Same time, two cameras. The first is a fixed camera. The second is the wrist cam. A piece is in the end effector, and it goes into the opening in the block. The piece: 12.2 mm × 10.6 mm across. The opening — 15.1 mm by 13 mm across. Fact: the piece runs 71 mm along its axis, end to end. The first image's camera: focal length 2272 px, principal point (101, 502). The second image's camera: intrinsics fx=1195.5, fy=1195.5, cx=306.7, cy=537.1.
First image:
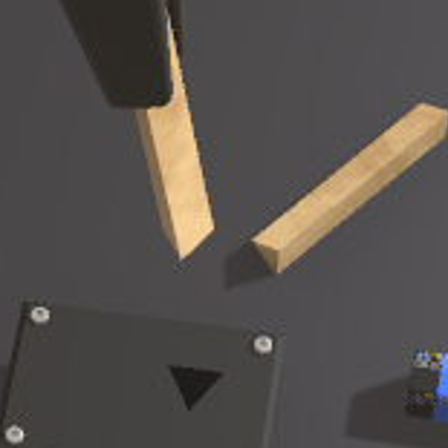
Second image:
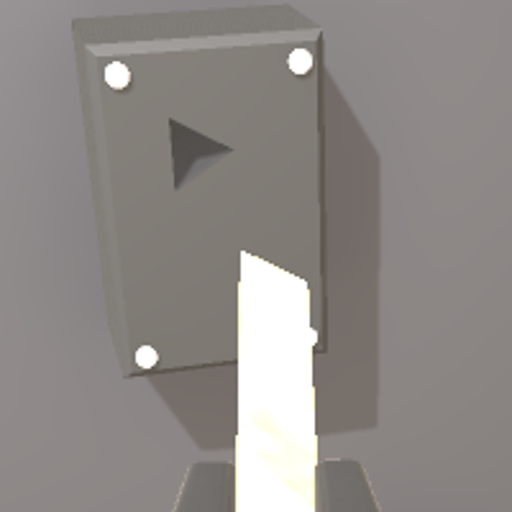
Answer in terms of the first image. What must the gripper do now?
Tilt the piece's back end 11.2° right and 14.1° towards the camera, pivoting on its tip. Shift the piece 3.3 mm right. Then guide it straight in.
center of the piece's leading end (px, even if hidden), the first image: (186, 241)
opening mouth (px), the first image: (193, 382)
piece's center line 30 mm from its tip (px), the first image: (164, 143)
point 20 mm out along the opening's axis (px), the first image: (195, 343)
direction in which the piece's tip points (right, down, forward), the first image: [0.19, 0.65, 0.73]
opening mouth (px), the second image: (192, 153)
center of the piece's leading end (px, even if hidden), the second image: (263, 281)
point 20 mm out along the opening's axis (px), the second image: (210, 180)
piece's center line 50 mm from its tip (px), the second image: (265, 494)
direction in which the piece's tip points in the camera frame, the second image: [-0.03, -0.71, 0.70]
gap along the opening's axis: 66.4 mm
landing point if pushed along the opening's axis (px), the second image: (194, 169)
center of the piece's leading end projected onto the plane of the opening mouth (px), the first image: (181, 381)
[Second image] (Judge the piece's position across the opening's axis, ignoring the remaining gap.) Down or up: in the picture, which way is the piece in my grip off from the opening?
down
